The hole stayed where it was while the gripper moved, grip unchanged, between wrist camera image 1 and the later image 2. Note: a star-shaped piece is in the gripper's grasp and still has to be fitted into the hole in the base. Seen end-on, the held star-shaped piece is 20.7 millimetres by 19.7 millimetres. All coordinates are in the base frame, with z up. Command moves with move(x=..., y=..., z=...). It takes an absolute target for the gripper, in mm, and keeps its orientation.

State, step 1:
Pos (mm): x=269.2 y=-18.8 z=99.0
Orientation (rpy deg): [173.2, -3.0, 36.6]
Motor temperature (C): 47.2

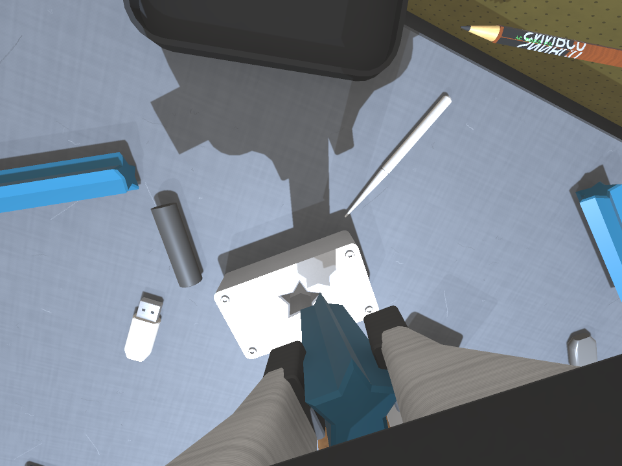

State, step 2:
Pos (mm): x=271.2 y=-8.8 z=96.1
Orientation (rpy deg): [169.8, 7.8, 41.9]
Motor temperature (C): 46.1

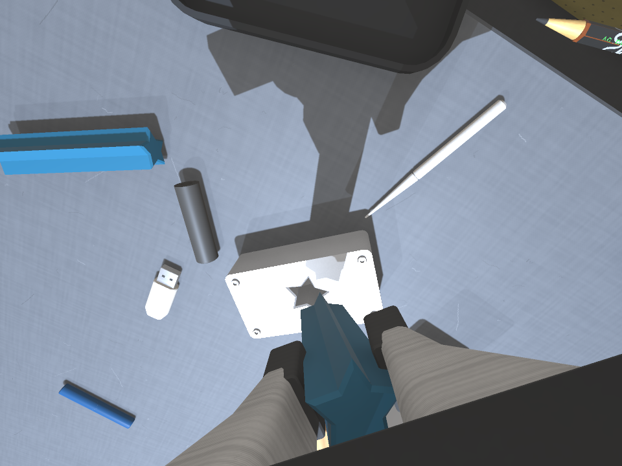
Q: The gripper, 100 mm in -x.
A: move(x=171.2, y=-8.8, z=96.1)
